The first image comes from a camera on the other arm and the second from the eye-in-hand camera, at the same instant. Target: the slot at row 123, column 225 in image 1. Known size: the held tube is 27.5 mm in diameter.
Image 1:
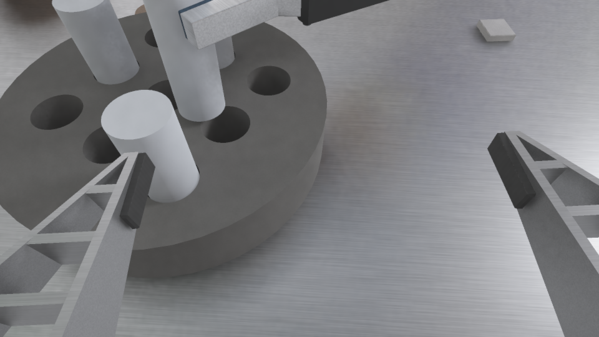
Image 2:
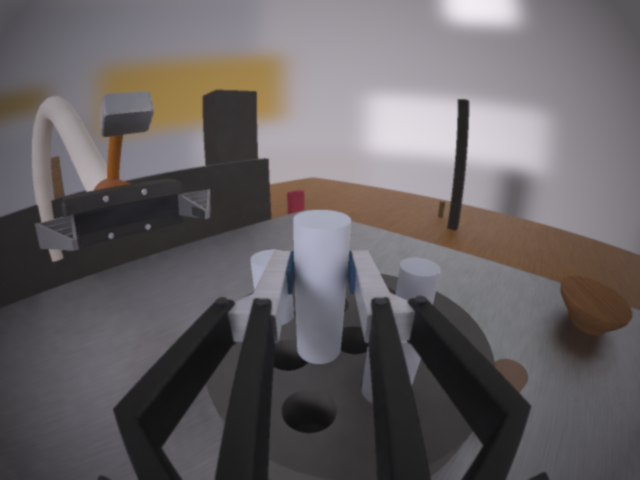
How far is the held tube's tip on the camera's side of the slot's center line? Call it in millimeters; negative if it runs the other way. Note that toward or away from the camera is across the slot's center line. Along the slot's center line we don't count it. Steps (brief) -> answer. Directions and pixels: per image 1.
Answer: Image 1: lower end at [202, 106], slot at [225, 123]
Image 2: lower end at [318, 348], slot at [288, 354]
Let g be the gap along the axis, d the offset away from image 1's camera, and s the offset to the right in image 1
s ≈ -10.5 mm
In image 1 it looks 12.7 mm out along the axis: 0.69 g + 0.73 d + 0.03 s = 12.7
In image 2 it looks 1.6 mm out along the axis: 0.71 g - 0.37 d - 0.61 s = 1.6
Solving: g = 1.7 mm, d = 16.2 mm
=> -16.2
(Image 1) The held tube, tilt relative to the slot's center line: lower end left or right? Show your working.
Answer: Lower end at [202, 106]
50 mm back along its center line: [183, 28]
If it were straight, that would be at [180, 31]
The difference has a component of 3.3 px right
At about 2.14 px/mm, that's 3.3 / 2.14 = 1.5 mm
Its tail end leans asin(1.5 / 50) = 2° that way, so its lower end points left
=> left
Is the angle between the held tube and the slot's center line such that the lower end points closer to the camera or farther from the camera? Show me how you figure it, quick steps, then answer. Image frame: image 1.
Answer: If it were straight, the held tube would be seen about 47° from end-on
It's seen about 49° from end-on
Its tail end leans 49 - 47 = 2° farther from the camera, so its lower end points closer to the camera
=> closer
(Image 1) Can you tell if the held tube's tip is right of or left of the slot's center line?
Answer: left
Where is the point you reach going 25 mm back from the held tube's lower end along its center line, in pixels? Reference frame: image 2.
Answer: [319, 319]
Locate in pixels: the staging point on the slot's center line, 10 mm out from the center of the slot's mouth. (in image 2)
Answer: [287, 343]
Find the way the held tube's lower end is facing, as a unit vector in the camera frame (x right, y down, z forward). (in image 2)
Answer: [-0.02, 0.91, 0.41]
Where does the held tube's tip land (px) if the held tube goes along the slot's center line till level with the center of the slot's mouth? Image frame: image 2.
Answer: [318, 350]
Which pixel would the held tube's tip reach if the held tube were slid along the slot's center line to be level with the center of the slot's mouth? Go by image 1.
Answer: [202, 108]
